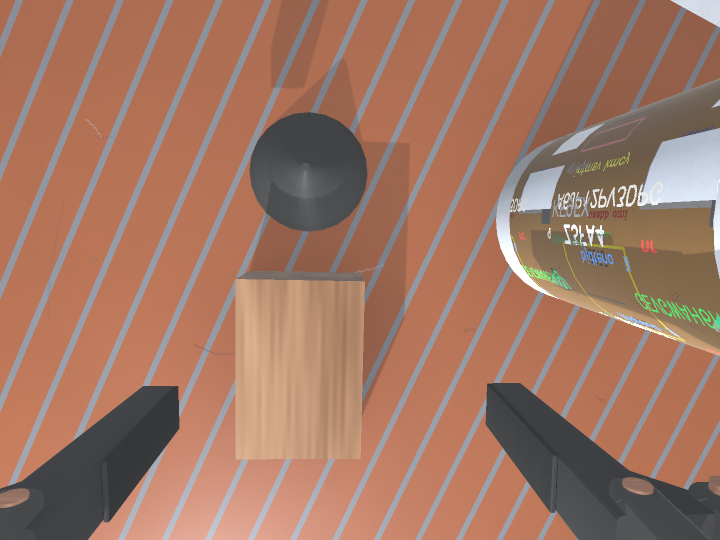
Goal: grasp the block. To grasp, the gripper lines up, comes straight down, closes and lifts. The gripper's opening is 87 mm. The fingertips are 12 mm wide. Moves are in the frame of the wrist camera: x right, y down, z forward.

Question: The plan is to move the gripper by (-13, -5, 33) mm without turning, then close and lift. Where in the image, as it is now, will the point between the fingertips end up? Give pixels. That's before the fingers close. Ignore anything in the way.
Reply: (302, 365)

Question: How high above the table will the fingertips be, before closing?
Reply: 22 mm

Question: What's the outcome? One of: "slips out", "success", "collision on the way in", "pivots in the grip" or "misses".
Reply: success

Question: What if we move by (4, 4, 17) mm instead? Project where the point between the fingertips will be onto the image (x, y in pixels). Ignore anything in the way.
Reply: (350, 404)

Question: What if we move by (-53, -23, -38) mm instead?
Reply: (68, 347)
